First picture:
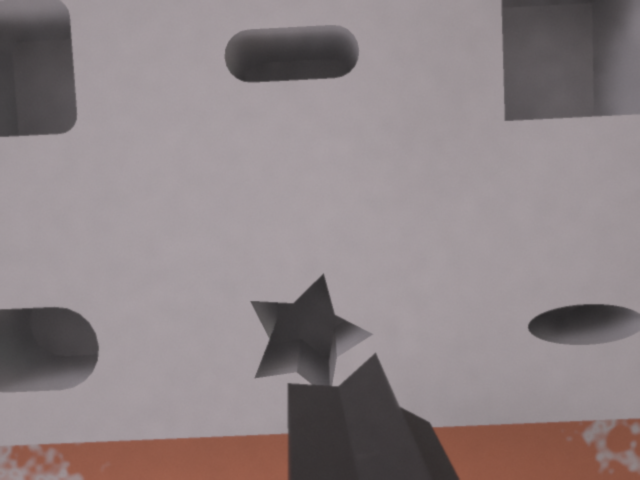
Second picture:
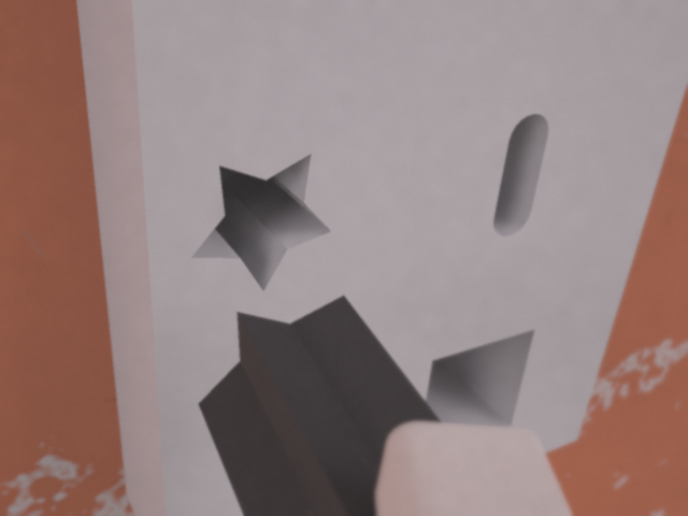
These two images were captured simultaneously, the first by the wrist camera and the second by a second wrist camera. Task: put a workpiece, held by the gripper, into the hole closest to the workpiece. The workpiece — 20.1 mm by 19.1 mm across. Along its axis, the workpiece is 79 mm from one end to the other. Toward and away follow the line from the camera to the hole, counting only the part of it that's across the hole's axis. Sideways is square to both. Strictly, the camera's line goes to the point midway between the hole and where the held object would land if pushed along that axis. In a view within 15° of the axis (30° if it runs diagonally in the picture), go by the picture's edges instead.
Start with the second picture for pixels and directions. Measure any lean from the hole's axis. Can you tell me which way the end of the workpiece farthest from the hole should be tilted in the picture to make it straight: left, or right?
Right
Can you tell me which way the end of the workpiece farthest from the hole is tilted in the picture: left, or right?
Left
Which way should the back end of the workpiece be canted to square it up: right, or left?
It should be canted right.
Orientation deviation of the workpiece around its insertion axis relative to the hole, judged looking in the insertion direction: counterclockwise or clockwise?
clockwise
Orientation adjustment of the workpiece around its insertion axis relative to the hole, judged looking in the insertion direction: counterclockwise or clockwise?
counterclockwise
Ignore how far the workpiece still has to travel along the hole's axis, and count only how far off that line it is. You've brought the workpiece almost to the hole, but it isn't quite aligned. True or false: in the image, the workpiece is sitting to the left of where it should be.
True
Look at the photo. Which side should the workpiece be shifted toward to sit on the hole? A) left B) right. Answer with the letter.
B
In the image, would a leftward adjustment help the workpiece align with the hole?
No
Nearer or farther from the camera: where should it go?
nearer
